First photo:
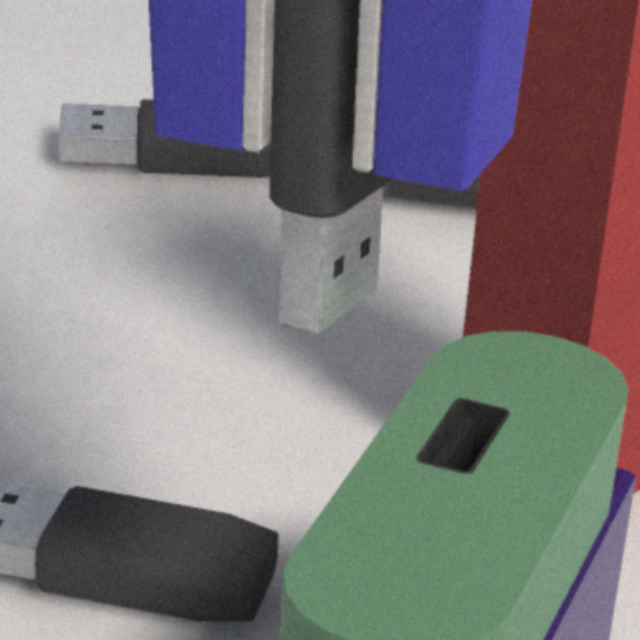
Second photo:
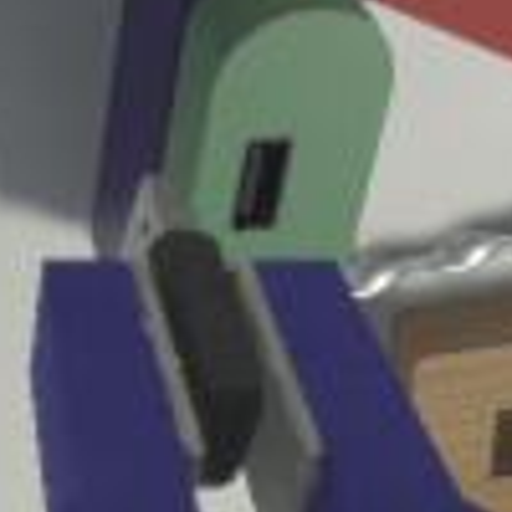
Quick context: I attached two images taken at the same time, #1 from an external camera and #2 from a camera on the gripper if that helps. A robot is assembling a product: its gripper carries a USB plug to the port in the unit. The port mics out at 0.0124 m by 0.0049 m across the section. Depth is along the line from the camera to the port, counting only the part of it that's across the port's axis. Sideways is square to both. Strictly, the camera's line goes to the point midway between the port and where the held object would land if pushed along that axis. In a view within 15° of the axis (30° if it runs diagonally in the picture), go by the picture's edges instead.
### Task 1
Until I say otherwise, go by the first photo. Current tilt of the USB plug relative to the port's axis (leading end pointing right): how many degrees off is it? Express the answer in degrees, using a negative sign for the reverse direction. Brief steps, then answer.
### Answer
Leading end at [328, 306]
20 mm back along its center line: [337, 106]
If it were straight, that would be at [343, 111]
The difference has a component of 6.6 px left
At about 11.04 px/mm, that's 6.6 / 11.04 = 0.6 mm
Its back end leans asin(0.6 / 20) = 2° that way, so its leading end points right
Answer: +2

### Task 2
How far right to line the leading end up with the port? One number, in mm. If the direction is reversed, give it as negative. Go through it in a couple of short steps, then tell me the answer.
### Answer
Leading end at [328, 306], port at [463, 435]
Gap along the axis ≈ 9.1 mm
Pushed straight in, it lands at [322, 388]
Its miss has a component of 145.0 px left
Scale that way ≈ 10.39 px/mm
Offset = 145.0 / 10.39 = 14.0 mm
Answer: +14.0

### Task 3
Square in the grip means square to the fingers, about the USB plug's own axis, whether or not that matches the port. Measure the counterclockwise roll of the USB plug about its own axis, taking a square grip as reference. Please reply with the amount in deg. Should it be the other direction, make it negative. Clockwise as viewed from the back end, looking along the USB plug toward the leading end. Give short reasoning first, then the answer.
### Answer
Across its leading end, its midline runs from [308, 301] to [349, 312]
Square in the fingers, that would run from [306, 302] to [350, 311]
So it's rolled about 8° clockwise
Answer: -8

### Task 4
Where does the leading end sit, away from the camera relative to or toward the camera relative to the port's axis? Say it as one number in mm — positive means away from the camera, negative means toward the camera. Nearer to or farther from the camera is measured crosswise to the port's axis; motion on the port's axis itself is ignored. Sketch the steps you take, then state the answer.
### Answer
The first photo: leading end at [328, 306], port at [463, 435]
The second photo: leading end at [149, 220], port at [261, 185]
Let g be the gap along the axis, d the offset away from the first photo's camera, and s the offset to the right in the first photo
s ≈ -14.0 mm
In the first photo it looks 10.7 mm out along the axis: 0.86 g + 0.51 d + 0.02 s = 10.7
In the second photo it looks -1.2 mm out along the axis: 0.63 g - 0.76 d + 0.16 s = -1.2
Solving: g = 9.1 mm, d = 6.2 mm
Answer: +6.2

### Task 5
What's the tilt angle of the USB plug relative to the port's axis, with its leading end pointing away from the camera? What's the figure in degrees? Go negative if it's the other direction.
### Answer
-3

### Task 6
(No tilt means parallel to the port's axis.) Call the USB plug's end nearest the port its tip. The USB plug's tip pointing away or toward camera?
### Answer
toward

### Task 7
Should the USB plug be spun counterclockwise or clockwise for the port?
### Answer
Counterclockwise

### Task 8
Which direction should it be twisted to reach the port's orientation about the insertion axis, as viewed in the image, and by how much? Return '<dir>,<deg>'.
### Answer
counterclockwise,8
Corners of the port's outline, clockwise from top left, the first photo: [459, 399], [507, 411], [468, 472], [418, 460]
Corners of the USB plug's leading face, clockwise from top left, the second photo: [144, 172], [184, 177], [154, 267], [115, 262]
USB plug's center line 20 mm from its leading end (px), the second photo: [184, 331]
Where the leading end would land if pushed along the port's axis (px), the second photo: [132, 173]

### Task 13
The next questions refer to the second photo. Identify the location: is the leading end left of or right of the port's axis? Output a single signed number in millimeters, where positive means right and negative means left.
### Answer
-12.8

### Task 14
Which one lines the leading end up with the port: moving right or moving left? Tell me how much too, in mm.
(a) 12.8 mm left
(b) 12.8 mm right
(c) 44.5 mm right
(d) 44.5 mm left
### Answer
b
